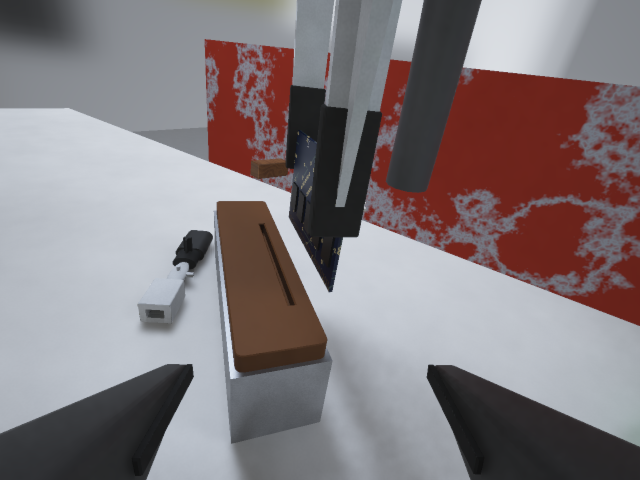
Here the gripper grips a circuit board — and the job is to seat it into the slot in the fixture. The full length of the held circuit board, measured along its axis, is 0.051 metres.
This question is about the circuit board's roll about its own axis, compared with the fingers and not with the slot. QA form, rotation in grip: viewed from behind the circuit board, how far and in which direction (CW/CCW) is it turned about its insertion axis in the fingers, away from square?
7° CCW
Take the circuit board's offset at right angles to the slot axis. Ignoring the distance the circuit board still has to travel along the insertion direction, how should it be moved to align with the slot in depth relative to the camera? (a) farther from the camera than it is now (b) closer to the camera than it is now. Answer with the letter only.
b
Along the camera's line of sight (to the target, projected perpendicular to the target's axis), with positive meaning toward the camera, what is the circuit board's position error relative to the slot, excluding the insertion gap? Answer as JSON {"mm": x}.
{"mm": -2}
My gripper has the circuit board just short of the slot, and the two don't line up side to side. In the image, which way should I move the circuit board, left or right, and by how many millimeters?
Left, 16 mm
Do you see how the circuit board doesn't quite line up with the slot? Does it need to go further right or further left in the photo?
It needs to go further left.
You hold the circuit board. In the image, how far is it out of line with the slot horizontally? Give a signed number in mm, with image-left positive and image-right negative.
-16 mm
